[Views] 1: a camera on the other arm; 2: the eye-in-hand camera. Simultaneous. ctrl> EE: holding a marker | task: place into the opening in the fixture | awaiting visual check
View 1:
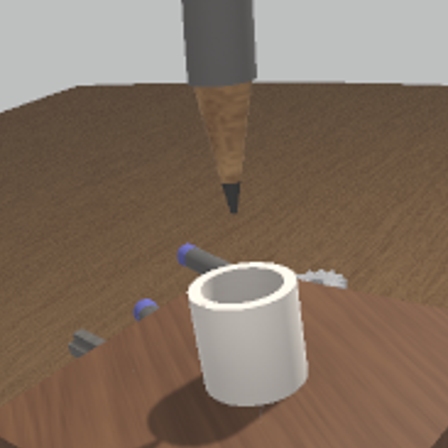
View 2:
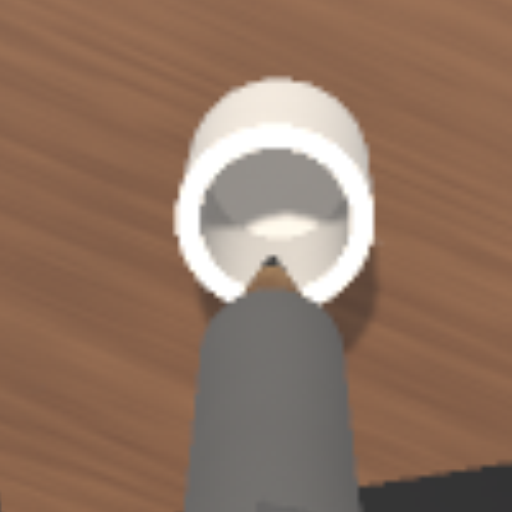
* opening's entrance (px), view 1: [242, 284]
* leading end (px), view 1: [234, 212]
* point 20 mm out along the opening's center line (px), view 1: [233, 219]
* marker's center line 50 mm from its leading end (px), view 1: [219, 32]
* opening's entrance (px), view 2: [275, 220]
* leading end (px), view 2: [272, 262]
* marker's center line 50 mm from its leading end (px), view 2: [272, 396]
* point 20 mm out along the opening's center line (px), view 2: [272, 262]
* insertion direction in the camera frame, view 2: [0.02, -0.26, 0.97]
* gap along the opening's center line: 21.8 mm
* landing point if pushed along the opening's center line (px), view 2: [275, 217]
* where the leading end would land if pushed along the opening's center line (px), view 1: [243, 283]
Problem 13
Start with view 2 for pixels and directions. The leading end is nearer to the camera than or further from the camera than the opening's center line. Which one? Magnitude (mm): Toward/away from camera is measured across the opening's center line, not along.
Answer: nearer, 0.6 mm
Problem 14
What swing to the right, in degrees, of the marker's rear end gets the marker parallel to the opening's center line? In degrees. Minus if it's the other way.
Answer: -1
